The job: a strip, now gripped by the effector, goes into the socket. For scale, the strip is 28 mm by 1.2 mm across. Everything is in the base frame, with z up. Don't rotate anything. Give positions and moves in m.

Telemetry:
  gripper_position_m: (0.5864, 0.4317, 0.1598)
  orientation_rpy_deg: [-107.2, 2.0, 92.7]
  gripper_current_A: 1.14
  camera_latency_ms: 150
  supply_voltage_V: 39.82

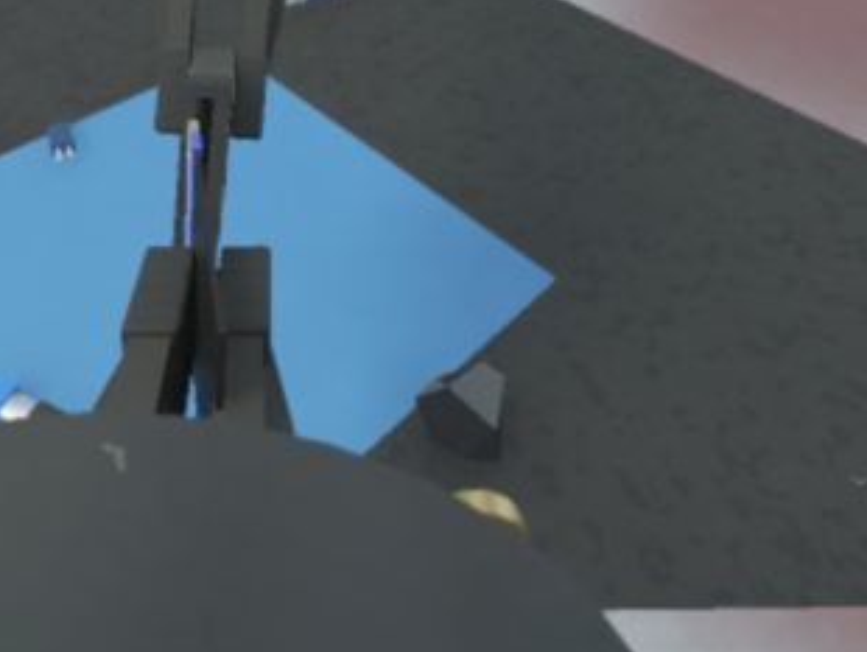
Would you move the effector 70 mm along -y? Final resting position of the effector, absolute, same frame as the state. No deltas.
(0.5864, 0.3617, 0.1598)
